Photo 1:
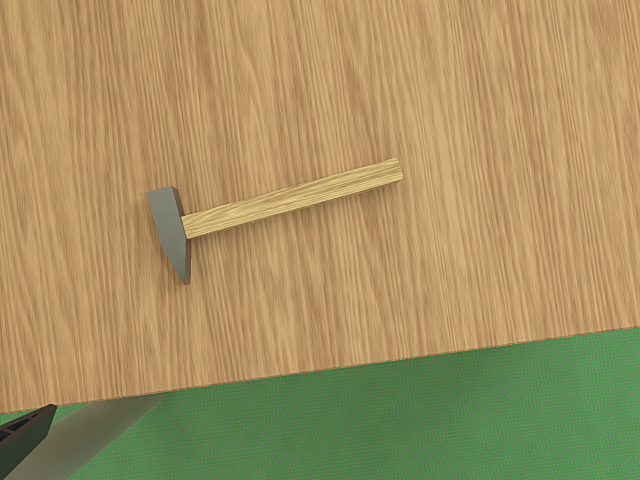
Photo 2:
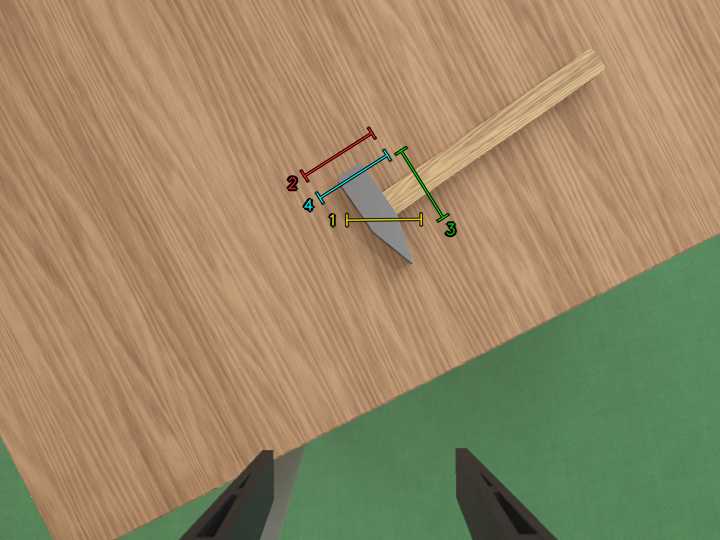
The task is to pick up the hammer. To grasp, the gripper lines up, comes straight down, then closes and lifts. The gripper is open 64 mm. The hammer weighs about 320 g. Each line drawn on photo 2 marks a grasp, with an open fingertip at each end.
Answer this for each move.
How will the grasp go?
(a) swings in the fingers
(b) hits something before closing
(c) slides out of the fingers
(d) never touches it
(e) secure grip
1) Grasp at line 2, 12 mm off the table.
d
